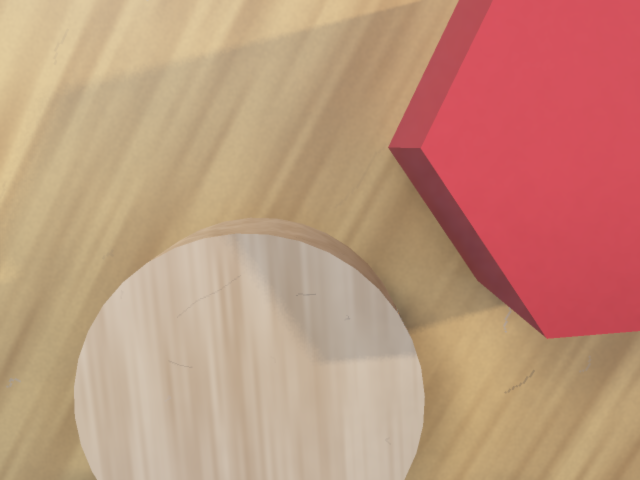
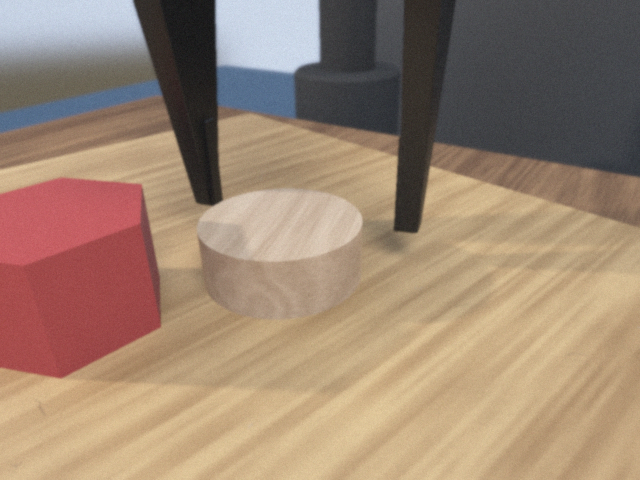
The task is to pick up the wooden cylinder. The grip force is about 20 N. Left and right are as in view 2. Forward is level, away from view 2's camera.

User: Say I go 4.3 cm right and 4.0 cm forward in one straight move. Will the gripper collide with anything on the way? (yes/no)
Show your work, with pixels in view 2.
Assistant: Path of the gripper's tip: [302, 215] to [402, 175]
Height above the table: 1.3 cm to 1.3 cm
Nothing is in the way.
Answer: no
